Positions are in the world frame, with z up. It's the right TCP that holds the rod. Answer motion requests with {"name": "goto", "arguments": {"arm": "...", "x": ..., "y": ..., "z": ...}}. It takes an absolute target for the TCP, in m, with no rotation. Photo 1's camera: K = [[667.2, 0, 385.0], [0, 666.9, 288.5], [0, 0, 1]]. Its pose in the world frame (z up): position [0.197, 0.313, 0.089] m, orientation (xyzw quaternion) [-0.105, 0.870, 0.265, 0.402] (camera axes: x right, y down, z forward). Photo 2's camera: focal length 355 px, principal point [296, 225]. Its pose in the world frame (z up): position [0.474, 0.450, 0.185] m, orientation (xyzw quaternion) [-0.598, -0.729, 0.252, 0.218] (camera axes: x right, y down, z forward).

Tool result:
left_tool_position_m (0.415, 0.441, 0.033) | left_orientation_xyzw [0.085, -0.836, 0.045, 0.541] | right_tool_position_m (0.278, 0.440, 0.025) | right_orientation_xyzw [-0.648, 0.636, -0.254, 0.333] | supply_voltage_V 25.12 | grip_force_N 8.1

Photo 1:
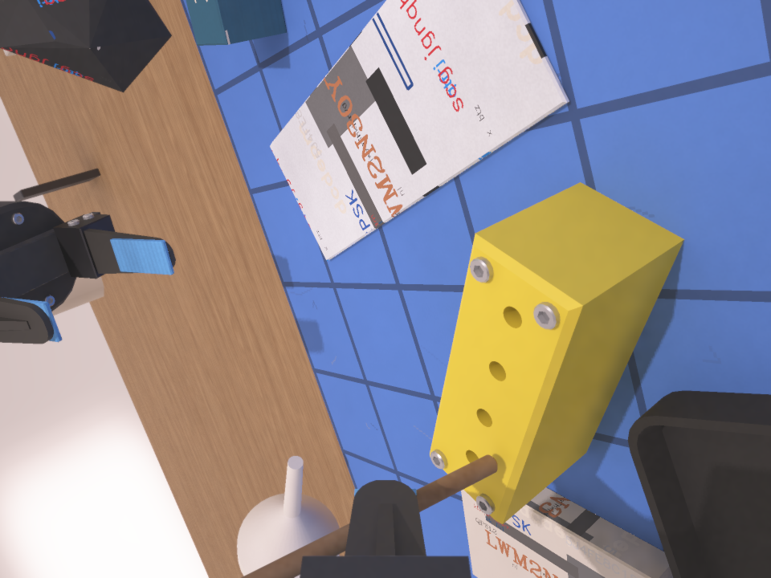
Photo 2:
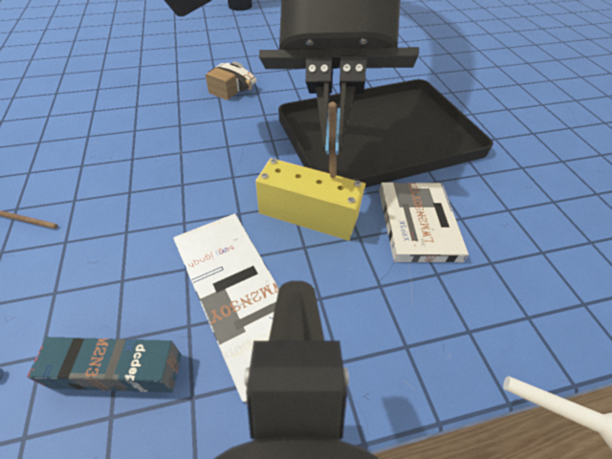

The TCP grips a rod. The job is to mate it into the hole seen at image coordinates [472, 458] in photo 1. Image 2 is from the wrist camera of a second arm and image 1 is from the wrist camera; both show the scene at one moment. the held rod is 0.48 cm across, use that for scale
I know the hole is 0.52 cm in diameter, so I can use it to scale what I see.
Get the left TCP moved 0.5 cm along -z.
{"name": "goto", "arguments": {"arm": "left", "x": 0.415, "y": 0.441, "z": 0.028}}
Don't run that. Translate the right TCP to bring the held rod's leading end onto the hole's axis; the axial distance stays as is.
{"name": "goto", "arguments": {"arm": "right", "x": 0.287, "y": 0.447, "z": 0.025}}
